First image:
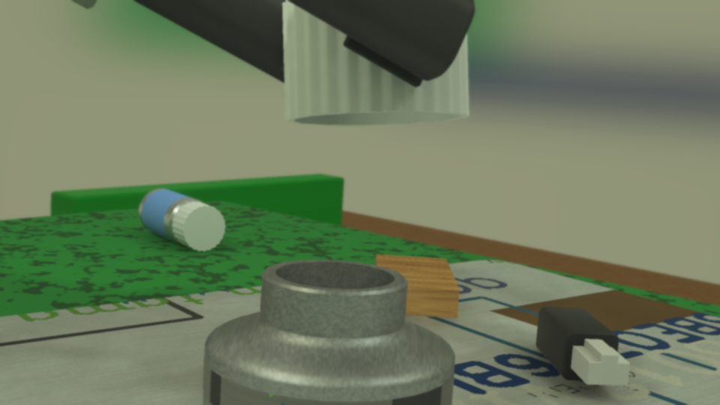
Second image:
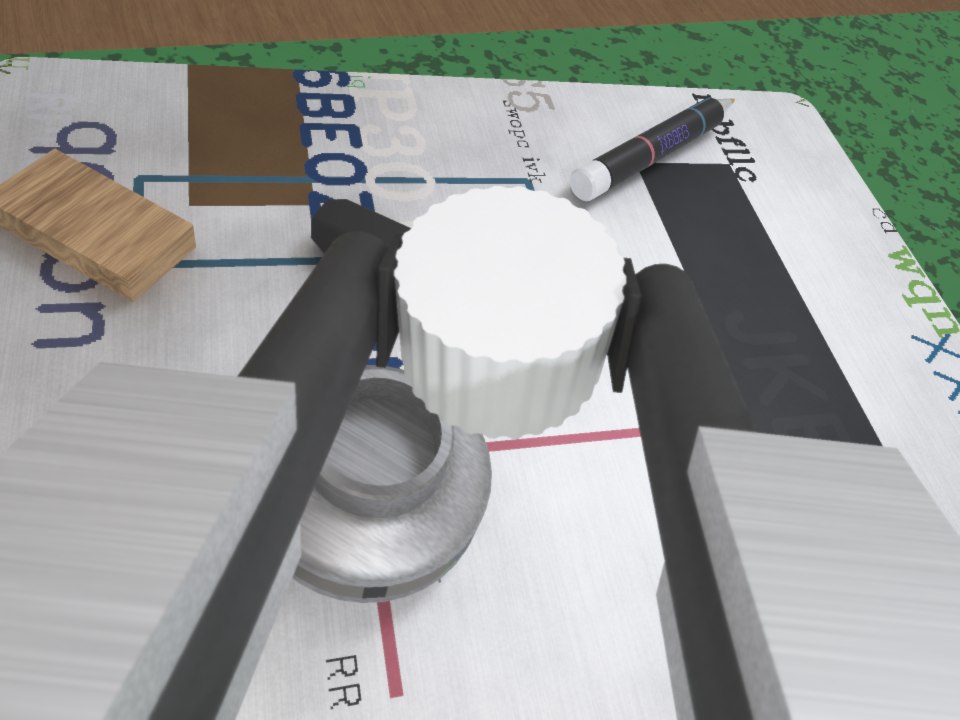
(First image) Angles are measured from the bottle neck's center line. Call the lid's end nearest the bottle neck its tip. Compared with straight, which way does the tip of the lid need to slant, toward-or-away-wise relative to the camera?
Away from the camera
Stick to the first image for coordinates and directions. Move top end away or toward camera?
toward
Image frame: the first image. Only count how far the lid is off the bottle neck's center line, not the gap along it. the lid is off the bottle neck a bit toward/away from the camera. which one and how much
toward, 20 mm
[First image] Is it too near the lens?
Yes
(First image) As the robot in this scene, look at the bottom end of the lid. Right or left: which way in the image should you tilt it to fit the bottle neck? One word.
left
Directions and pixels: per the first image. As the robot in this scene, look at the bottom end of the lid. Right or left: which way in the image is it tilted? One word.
right
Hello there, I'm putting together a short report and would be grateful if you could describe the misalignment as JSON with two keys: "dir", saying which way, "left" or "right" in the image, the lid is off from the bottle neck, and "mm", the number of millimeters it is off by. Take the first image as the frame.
{"dir": "right", "mm": 8}
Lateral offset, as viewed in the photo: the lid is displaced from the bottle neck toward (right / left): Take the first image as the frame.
Right
